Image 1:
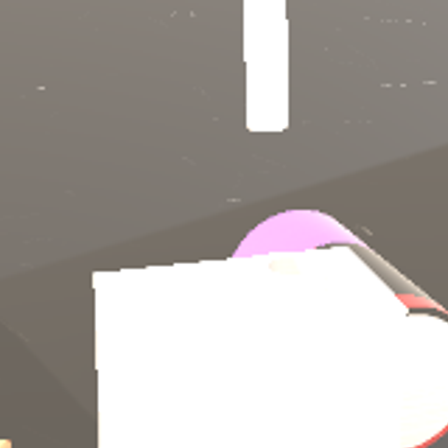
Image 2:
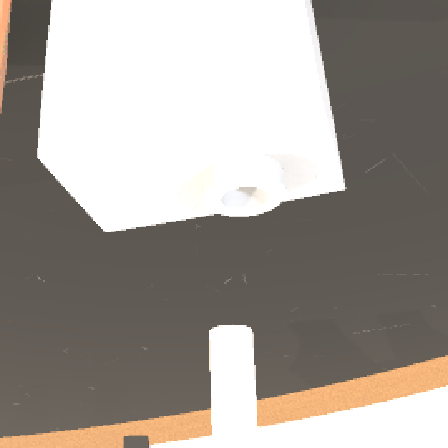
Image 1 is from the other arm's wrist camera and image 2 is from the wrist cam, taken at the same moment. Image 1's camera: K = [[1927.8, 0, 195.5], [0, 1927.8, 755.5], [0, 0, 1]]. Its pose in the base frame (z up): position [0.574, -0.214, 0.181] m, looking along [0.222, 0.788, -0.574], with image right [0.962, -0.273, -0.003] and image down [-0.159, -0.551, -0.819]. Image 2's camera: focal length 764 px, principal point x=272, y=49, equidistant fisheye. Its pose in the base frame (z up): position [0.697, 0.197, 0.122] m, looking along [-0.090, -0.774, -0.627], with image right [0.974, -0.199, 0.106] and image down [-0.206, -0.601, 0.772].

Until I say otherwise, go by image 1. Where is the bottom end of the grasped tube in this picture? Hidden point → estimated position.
x=268, y=125
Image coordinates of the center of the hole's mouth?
x=291, y=265
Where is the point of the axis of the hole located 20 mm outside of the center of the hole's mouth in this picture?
x=294, y=147
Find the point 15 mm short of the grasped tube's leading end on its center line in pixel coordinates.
x=265, y=30
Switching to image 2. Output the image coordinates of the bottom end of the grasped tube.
x=230, y=331
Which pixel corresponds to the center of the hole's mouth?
x=244, y=198
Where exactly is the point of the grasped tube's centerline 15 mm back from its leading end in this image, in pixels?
x=234, y=425
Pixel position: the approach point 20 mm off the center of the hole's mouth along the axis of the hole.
x=256, y=309
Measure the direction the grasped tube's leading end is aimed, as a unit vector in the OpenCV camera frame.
[-0.06, -0.77, 0.63]
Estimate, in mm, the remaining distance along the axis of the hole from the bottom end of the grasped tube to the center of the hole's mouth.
23.5 mm
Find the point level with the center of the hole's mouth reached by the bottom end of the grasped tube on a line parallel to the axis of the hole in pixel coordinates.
x=219, y=198
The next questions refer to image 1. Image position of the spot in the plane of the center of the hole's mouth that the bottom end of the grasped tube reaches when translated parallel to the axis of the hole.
x=265, y=264
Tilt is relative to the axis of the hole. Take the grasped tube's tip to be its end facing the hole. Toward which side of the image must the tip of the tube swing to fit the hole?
Left
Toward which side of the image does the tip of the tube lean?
Right
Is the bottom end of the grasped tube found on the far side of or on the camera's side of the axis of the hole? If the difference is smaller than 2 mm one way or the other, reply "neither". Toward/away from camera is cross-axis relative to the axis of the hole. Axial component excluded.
neither
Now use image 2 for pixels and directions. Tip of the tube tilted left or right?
Right
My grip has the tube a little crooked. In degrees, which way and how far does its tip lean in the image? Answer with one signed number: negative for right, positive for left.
-3°
